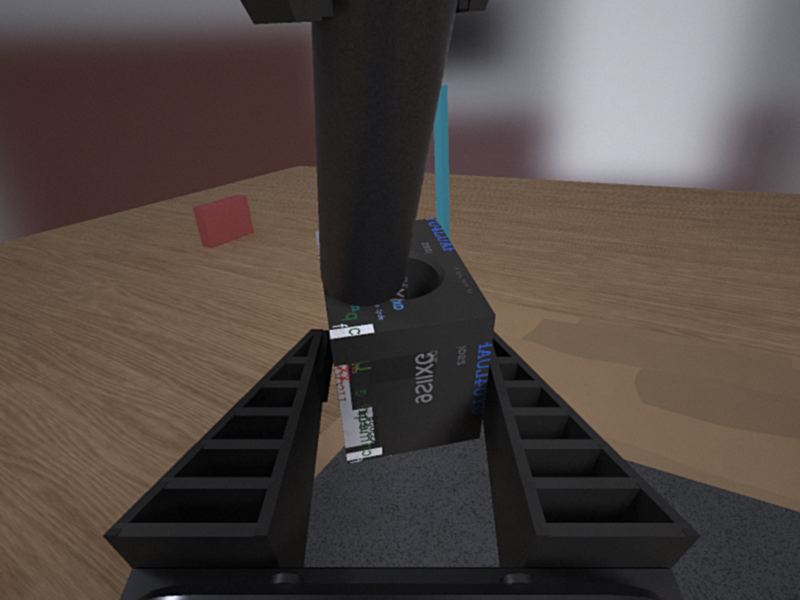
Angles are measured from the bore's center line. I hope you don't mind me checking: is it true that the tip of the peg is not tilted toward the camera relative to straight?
Yes
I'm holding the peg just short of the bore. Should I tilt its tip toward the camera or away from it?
Toward the camera.
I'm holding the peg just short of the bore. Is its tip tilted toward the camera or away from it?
Away from the camera.
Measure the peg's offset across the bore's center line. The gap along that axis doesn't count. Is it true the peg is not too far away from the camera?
Yes
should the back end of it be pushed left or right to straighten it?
left
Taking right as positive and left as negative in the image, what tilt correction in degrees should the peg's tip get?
6.3°
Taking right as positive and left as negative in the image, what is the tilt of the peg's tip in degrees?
-6.3°
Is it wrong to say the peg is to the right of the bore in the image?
Yes
